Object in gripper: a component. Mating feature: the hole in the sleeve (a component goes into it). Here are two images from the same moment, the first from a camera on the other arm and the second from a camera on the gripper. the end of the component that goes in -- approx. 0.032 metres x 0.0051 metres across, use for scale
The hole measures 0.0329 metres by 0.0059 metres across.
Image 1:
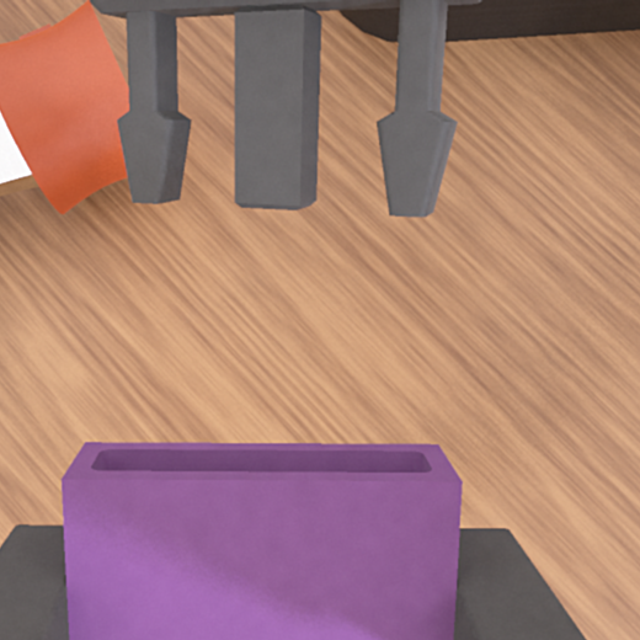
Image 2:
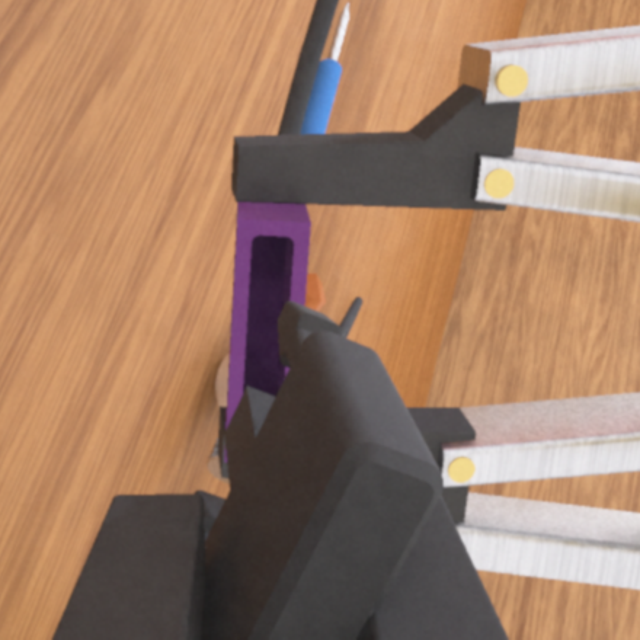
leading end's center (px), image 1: [276, 206]
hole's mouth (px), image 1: [260, 460]
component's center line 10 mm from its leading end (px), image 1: [277, 96]
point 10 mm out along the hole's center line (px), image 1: [261, 362]
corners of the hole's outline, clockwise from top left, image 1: [101, 449], [422, 450], [434, 472], [88, 470]
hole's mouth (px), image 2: [266, 347]
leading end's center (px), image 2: [255, 415]
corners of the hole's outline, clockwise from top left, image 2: [251, 234], [294, 236], [279, 451], [239, 450]
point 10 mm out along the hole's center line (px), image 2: [267, 375]
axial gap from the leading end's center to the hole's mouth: 2.46 cm
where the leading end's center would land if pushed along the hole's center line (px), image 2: [253, 337]
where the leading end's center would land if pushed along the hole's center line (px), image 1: [274, 453]
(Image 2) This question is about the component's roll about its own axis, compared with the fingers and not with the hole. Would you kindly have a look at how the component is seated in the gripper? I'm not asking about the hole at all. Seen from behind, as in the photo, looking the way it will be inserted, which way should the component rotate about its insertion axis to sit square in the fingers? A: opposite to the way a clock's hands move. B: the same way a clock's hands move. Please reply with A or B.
A
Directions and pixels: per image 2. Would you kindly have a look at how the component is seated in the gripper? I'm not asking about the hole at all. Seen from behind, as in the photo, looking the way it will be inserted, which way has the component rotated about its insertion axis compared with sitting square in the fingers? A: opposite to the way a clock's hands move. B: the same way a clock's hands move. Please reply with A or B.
B
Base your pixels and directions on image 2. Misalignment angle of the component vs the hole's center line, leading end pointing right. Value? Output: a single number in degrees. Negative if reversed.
-4
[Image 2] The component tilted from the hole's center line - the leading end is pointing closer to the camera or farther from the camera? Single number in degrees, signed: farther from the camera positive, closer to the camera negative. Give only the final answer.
0
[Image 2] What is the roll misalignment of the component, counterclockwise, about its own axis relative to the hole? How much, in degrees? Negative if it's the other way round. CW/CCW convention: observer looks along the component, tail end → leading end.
-21
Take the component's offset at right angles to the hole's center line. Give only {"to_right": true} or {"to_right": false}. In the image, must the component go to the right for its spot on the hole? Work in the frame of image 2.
{"to_right": true}
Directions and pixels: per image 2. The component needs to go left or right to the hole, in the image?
Right
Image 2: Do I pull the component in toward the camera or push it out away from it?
Push it out away from the camera, 1.6 mm.
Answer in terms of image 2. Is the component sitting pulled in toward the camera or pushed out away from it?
Pulled in toward the camera, 1.6 mm.
